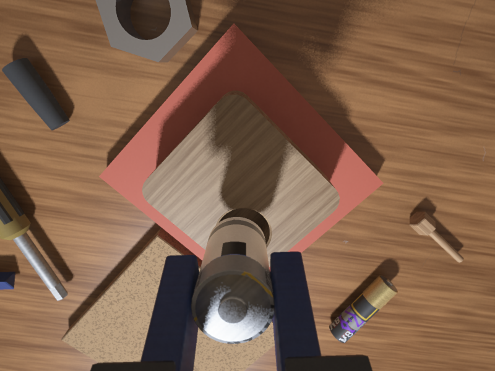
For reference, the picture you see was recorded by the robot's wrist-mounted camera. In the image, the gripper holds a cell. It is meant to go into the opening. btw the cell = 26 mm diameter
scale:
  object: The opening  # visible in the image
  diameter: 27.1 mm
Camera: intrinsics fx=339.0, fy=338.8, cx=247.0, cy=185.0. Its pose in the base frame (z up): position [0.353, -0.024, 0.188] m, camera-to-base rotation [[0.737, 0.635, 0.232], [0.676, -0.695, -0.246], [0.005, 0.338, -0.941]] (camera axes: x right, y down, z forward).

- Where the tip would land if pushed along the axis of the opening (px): (237, 226)
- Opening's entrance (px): (243, 233)
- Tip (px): (236, 243)
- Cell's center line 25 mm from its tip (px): (235, 270)

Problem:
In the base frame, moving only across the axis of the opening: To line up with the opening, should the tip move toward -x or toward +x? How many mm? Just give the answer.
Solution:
5 mm +x
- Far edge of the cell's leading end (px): (236, 269)
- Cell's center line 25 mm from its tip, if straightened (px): (235, 276)

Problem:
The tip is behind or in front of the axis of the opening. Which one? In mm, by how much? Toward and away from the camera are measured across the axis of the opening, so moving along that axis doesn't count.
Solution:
4 mm in front

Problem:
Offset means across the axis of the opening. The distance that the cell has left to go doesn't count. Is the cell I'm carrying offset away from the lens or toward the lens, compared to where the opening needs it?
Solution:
It's offset toward the lens.
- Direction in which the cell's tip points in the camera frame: [-0.01, -0.24, 0.97]

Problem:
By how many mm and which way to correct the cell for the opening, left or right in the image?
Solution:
3 mm right

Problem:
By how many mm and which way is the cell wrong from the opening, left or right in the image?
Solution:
3 mm left

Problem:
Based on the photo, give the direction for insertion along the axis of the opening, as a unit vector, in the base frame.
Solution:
[0.00, 0.00, -1.00]
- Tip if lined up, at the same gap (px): (243, 251)
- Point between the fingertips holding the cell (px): (235, 271)
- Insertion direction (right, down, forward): [-0.01, -0.34, 0.94]

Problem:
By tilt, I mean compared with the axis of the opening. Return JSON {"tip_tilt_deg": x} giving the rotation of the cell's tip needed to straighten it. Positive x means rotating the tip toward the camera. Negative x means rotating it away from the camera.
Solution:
{"tip_tilt_deg": 6}

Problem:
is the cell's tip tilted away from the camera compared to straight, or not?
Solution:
yes

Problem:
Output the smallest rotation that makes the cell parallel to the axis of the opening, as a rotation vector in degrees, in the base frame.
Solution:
[5, 4, 0]
